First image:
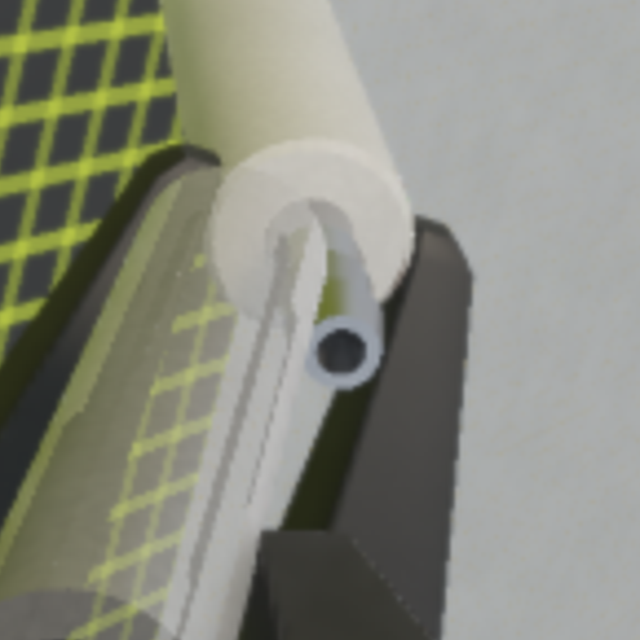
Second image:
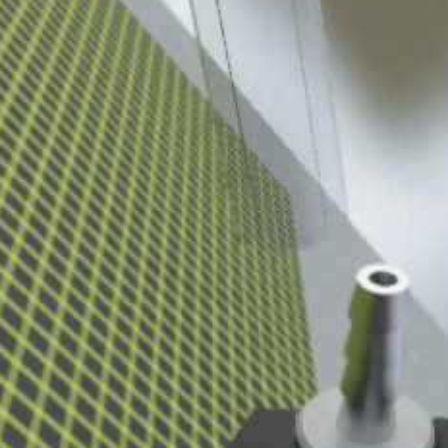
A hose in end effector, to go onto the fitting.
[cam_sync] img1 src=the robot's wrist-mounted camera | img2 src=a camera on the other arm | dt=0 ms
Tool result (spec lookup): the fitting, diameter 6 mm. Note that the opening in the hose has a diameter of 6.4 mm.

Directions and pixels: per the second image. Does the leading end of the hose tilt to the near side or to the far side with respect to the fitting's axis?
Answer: Far side

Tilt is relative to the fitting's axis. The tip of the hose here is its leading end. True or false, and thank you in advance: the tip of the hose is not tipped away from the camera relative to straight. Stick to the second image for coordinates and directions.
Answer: False

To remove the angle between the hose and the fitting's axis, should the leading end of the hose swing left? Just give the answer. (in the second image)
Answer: Yes

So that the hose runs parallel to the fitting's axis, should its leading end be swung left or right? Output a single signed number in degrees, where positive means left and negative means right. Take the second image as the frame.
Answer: +11

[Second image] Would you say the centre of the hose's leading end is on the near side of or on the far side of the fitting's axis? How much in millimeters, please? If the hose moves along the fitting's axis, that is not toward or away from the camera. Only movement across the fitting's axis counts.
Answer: 4.6 mm to the far side
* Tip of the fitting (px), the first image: [341, 352]
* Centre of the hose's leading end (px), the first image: [232, 253]
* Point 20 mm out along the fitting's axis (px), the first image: [389, 520]
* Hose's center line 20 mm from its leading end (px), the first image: [180, 404]
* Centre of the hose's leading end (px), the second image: [292, 221]
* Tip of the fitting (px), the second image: [383, 278]
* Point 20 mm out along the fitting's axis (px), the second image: [407, 77]
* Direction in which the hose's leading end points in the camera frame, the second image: [0.08, 0.87, 0.49]
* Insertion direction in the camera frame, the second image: [-0.12, 0.89, 0.43]
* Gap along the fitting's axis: 2.6 mm
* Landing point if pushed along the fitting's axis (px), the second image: [290, 245]
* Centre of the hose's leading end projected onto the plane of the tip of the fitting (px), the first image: [229, 235]

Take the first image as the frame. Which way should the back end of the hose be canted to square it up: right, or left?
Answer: It should be canted right.

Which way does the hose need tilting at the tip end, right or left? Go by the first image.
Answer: Left
